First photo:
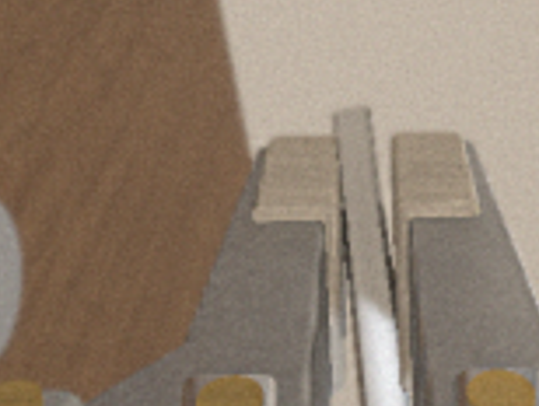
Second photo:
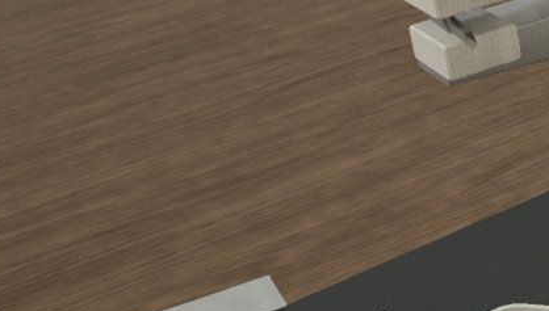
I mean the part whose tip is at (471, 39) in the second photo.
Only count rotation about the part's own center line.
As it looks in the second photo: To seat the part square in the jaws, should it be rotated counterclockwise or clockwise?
clockwise
